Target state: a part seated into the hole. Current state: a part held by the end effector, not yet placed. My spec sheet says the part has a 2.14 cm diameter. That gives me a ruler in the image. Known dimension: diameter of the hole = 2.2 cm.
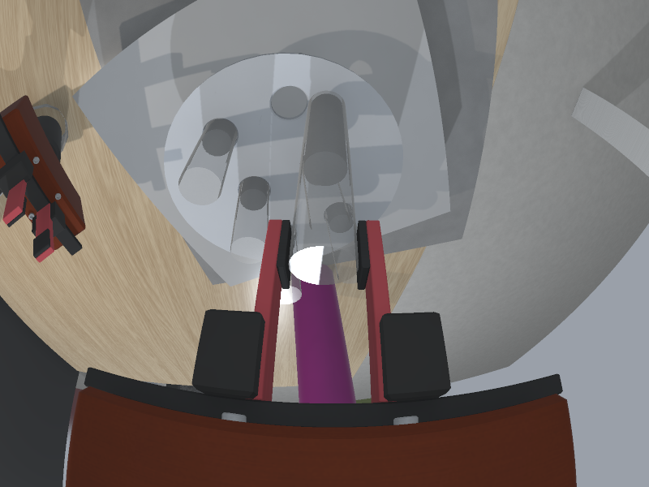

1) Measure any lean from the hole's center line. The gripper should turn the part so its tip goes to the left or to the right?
So the tip goes to the left.
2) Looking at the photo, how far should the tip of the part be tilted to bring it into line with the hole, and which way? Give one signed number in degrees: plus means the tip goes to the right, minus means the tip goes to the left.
-9°
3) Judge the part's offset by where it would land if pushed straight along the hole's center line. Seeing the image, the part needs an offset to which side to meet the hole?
The left
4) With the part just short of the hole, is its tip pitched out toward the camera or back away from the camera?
Out toward the camera
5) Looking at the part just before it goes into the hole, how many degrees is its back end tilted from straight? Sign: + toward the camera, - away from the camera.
-5°
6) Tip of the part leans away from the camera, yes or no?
No
